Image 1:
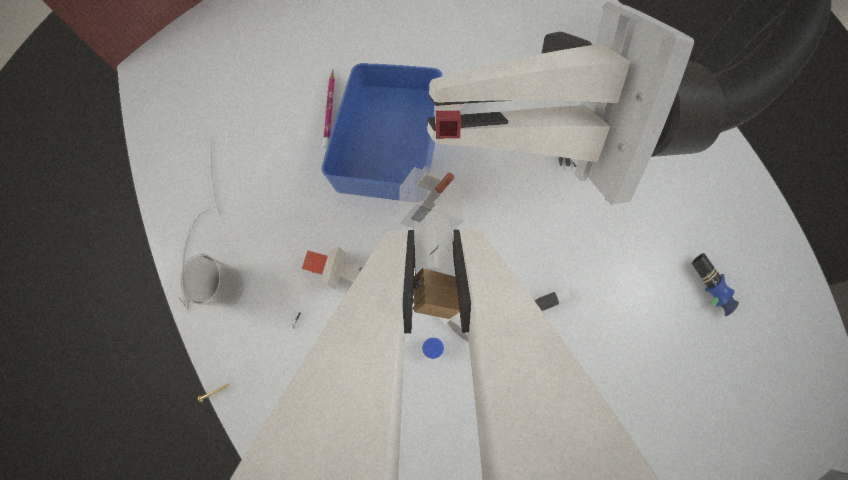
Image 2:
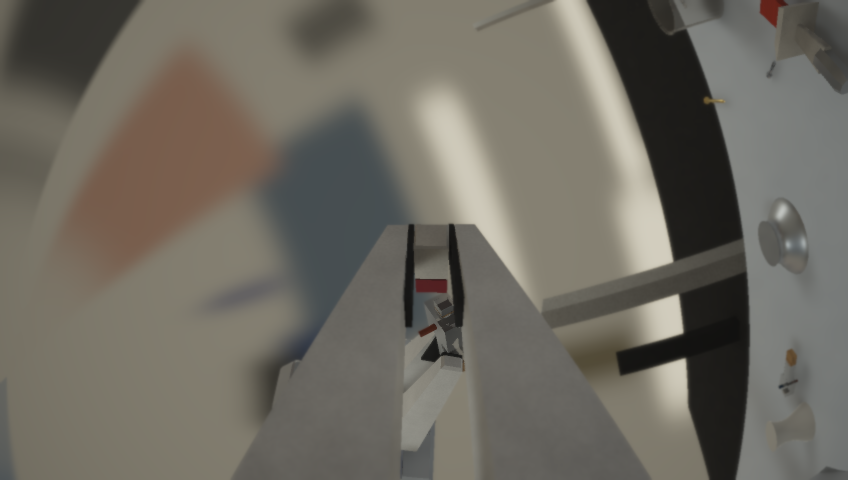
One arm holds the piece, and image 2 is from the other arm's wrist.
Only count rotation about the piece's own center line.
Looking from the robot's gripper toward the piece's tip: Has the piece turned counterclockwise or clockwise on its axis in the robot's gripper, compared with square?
Clockwise

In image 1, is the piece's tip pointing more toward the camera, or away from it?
Away

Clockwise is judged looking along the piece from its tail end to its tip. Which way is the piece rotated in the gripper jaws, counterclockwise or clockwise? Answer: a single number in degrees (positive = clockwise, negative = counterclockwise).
30.8

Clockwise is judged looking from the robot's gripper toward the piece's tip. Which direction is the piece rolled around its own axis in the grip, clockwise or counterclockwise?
Clockwise

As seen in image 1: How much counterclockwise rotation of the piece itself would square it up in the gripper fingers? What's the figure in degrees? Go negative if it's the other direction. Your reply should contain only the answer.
30.8
